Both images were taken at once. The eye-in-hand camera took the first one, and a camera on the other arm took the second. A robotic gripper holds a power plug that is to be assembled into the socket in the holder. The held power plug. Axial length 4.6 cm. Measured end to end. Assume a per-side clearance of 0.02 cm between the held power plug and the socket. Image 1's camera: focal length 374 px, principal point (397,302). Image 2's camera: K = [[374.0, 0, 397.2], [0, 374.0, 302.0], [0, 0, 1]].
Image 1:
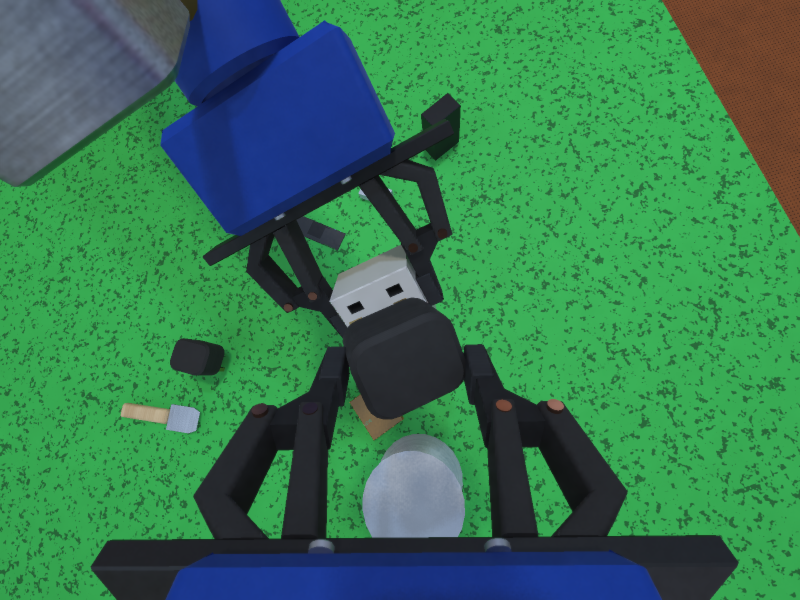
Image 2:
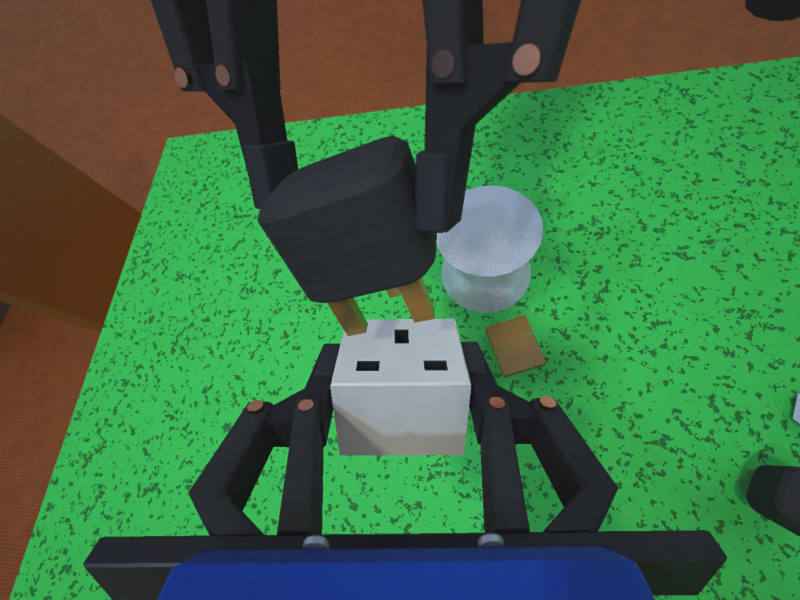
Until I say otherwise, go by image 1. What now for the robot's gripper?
Swing the power plug's rear end 12° left and 18° away from the camera, pivoting on its tip. Roll it 8° counterclockwise, as seen from its rear end. Shift the power plug 0.0018 m left and 0.0011 m away from the camera. Then push it straight in.
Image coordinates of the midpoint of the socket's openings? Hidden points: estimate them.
(383,313)
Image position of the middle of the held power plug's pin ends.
(386,331)
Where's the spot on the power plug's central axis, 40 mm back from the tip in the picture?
(407,363)
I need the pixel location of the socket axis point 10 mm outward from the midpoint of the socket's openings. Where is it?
(382,324)
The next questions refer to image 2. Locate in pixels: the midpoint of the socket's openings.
(401,348)
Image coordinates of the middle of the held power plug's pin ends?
(394,304)
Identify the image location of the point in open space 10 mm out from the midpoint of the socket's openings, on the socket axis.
(401,324)
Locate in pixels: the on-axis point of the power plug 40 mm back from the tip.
(340,192)
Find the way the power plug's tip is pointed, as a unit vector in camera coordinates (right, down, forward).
[0.35, 0.74, 0.58]
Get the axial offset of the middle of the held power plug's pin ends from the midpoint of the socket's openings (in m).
0.0176 m
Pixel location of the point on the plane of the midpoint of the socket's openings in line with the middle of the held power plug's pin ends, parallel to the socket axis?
(395,348)
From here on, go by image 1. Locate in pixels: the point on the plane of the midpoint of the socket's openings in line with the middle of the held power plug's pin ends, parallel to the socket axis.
(387,312)
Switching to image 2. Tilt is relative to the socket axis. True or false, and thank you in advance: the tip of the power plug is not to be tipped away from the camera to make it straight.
True
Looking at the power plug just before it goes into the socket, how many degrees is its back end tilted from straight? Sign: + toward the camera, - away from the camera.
+9°
